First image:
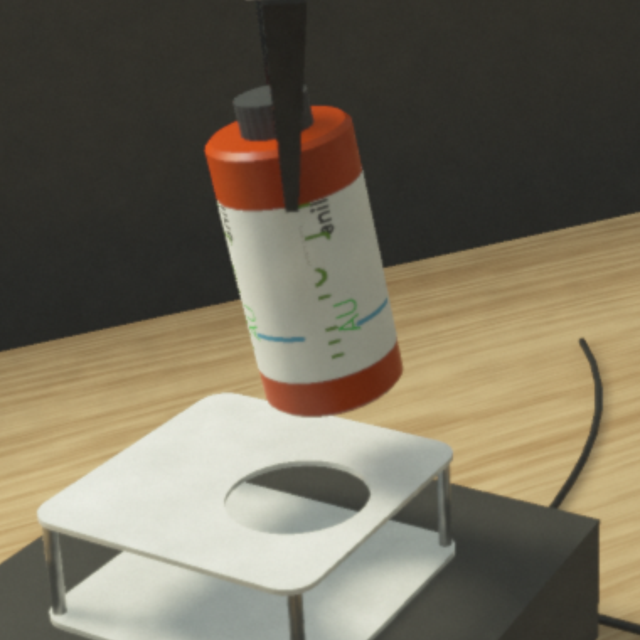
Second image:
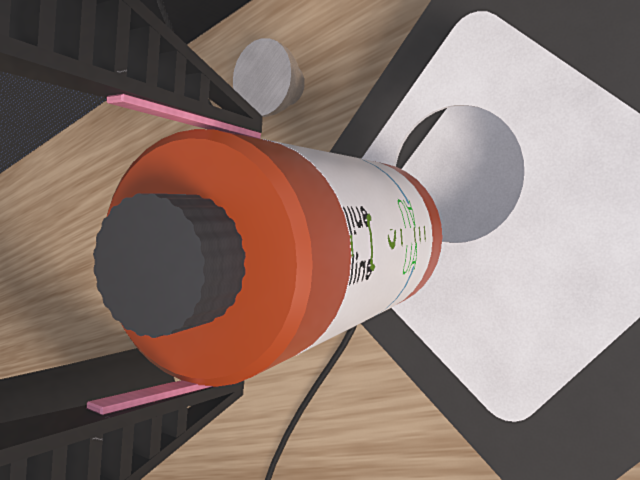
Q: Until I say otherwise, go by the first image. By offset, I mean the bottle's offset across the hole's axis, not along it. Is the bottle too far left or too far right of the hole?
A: right

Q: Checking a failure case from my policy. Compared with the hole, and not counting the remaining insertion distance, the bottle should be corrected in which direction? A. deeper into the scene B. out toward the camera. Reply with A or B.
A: B

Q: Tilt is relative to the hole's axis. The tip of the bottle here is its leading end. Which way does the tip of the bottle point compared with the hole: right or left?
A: Right
